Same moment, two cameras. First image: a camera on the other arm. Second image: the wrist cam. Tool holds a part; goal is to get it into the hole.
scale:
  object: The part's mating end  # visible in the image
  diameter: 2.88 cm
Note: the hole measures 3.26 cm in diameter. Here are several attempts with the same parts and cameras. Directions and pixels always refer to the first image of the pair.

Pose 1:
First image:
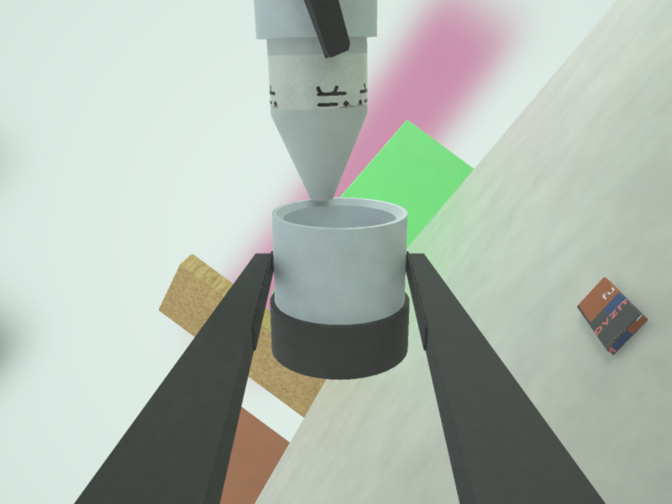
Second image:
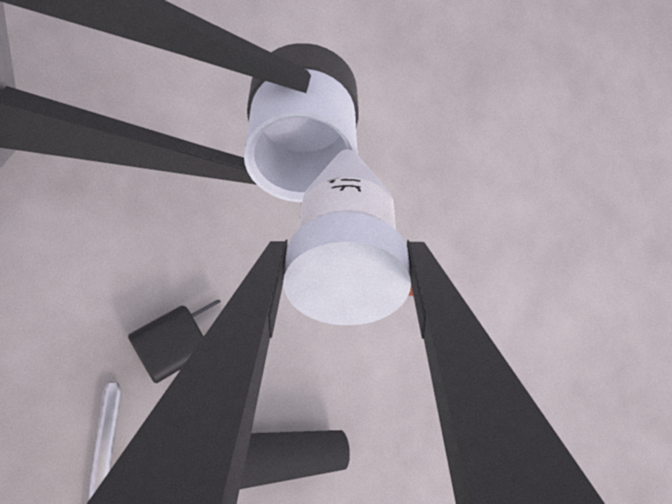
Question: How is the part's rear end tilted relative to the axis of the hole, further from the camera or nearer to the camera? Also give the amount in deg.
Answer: Nearer, 2°

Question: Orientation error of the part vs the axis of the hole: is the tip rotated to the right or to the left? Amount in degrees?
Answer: Right, 1°
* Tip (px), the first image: (321, 198)

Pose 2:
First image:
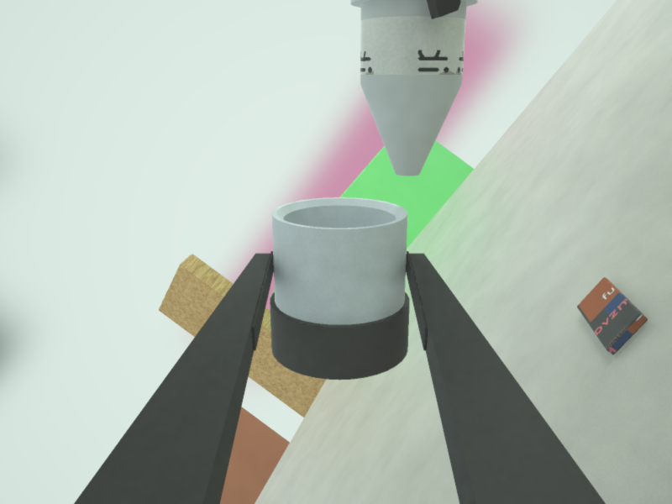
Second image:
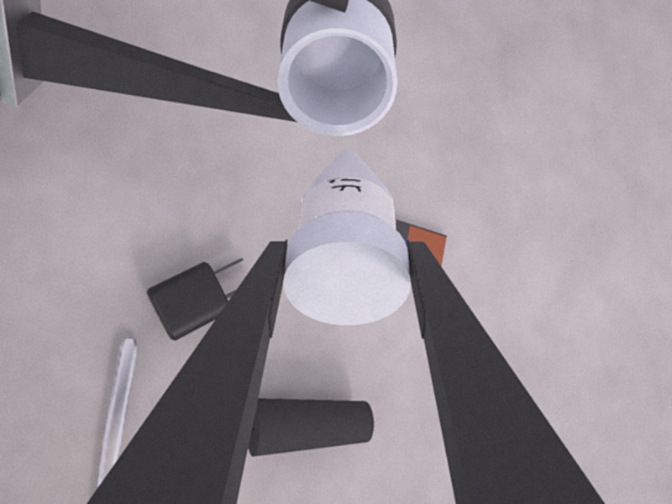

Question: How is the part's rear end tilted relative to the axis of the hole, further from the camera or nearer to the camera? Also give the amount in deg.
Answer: 0°

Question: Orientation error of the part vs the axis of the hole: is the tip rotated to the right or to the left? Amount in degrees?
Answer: 0°
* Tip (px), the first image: (407, 173)

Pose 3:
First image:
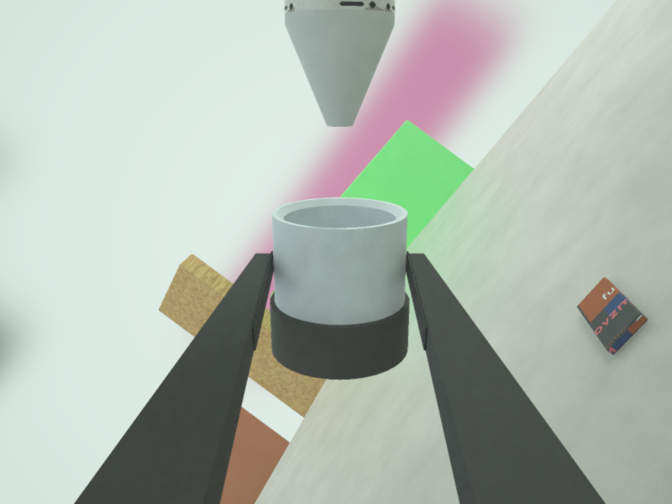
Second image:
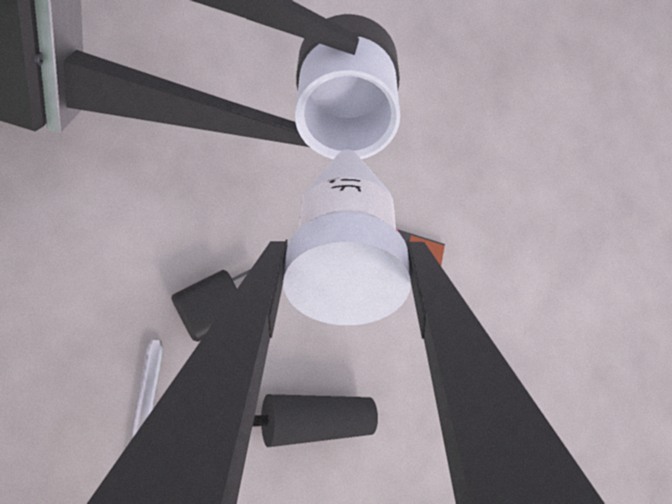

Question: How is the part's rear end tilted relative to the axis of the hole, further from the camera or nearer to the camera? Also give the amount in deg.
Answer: 0°

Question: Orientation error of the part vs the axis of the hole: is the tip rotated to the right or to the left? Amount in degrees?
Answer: 0°
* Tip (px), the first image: (339, 125)
